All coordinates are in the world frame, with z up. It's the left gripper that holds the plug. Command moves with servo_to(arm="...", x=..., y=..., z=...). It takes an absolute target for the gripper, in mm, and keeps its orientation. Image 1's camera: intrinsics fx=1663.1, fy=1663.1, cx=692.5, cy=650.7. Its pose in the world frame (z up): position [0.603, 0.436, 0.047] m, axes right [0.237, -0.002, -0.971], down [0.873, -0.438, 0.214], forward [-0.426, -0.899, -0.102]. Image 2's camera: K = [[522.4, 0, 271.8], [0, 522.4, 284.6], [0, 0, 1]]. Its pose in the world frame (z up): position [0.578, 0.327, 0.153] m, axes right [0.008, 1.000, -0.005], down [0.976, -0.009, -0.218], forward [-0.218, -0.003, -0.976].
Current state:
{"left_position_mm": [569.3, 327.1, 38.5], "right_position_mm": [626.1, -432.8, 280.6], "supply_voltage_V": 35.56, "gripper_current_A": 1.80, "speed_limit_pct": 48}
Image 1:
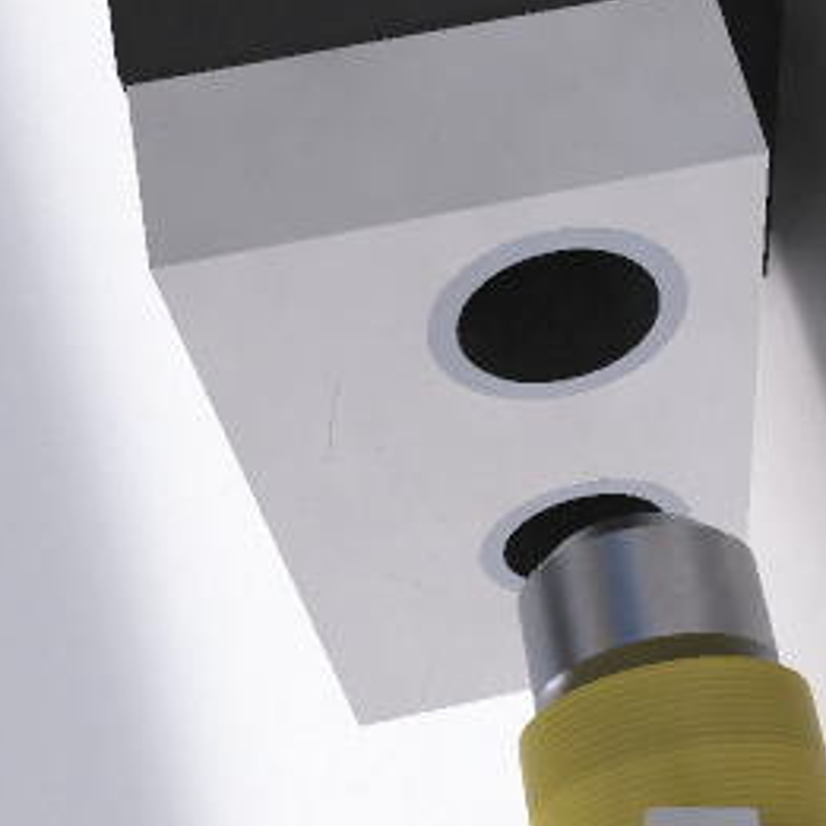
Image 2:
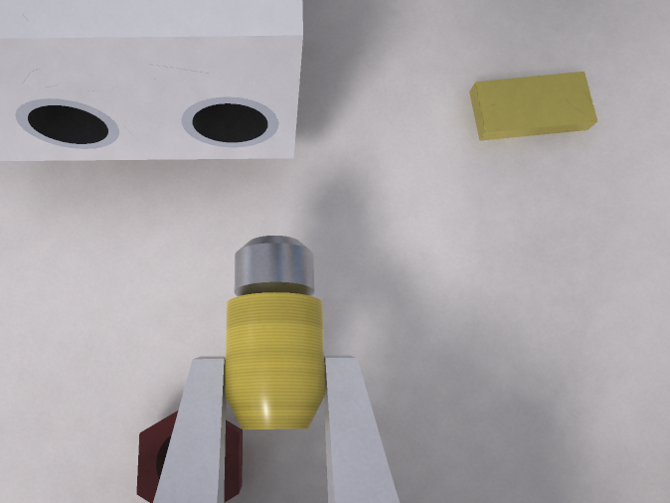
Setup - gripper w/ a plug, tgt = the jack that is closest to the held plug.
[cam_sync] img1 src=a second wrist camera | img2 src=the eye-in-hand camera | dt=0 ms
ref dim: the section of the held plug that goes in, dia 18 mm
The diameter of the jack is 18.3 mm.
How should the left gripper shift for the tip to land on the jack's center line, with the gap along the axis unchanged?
servo_to(arm="left", x=569.3, y=316.8, z=38.4)
